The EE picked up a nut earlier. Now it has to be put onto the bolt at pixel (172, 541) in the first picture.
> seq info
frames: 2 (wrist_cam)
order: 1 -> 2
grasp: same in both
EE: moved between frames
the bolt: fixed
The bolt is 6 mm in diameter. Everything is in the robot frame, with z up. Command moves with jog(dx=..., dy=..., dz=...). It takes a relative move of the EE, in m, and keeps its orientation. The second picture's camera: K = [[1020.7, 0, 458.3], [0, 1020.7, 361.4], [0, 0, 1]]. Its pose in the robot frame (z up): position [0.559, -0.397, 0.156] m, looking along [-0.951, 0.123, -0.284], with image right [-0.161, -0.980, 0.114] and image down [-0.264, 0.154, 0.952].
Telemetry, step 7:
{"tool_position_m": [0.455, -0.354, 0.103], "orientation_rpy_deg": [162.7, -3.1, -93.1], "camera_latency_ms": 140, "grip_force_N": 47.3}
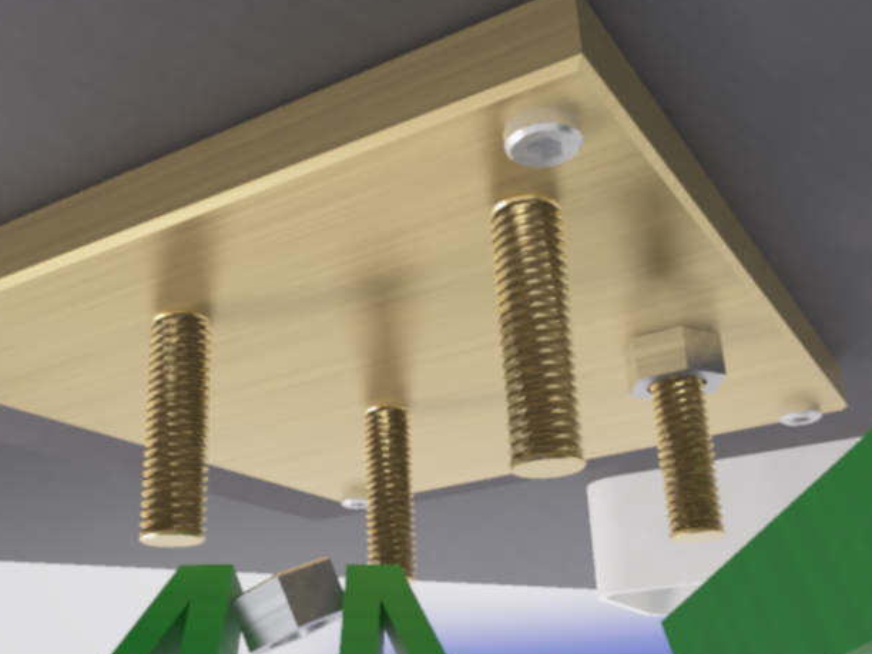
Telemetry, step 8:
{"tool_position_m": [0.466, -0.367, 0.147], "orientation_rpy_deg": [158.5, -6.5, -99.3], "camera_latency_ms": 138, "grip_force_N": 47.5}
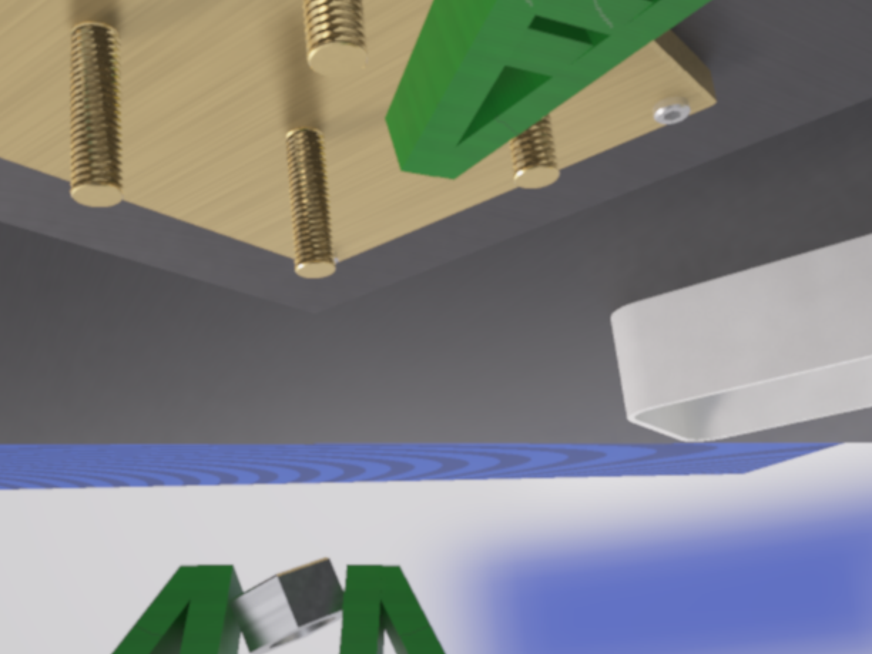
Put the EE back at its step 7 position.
jog(dx=-0.011, dy=0.013, dz=-0.044)
